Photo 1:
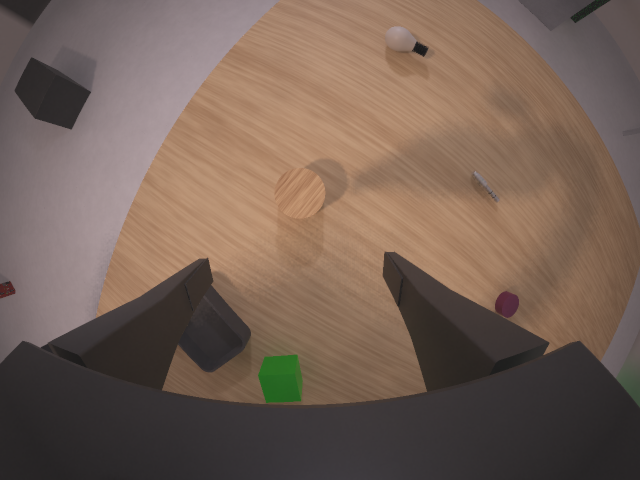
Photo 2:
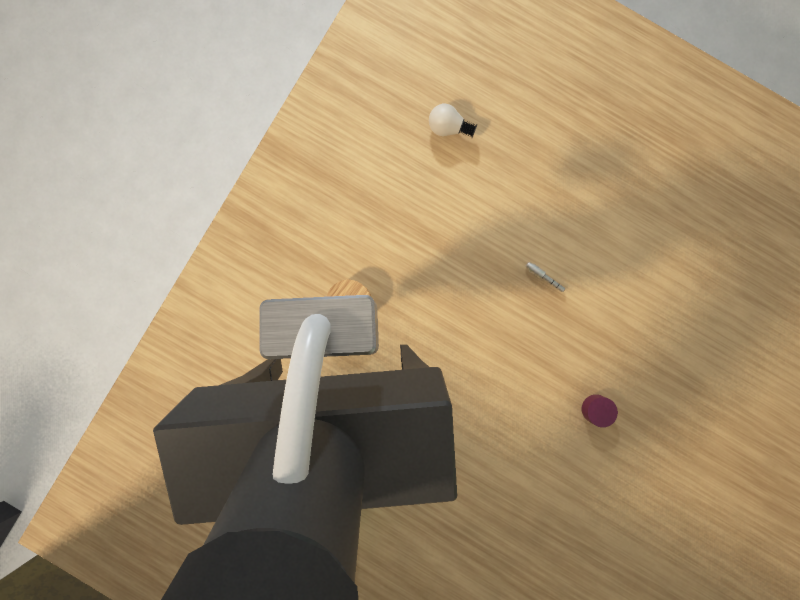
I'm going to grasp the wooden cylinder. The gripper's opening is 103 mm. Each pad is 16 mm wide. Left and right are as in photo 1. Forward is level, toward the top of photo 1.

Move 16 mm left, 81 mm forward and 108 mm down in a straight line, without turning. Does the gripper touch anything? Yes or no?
No
